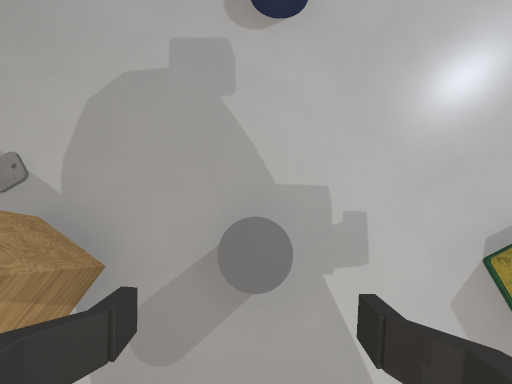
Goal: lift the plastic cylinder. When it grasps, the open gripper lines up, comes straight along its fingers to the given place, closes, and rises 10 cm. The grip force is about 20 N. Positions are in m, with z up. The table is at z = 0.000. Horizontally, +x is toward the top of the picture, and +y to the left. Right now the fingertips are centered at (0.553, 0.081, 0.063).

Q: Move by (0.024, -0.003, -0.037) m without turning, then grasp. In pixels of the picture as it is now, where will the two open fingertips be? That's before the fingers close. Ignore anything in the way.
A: (168, 256) and (338, 262)

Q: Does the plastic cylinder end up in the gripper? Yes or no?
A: Yes
